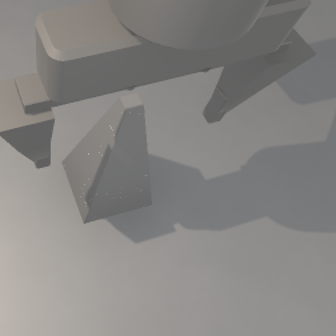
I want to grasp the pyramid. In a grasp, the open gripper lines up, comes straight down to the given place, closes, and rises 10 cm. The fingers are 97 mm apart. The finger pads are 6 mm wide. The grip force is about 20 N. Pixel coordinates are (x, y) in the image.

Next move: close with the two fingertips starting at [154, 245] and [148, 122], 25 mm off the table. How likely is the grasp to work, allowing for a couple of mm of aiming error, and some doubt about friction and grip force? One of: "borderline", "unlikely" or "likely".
unlikely
